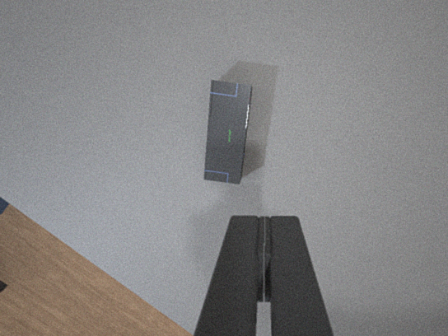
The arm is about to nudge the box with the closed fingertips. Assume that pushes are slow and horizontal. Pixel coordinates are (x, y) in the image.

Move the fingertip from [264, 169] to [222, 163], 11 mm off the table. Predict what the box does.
It slides, and turns clockwise by about 30° (seen from above).
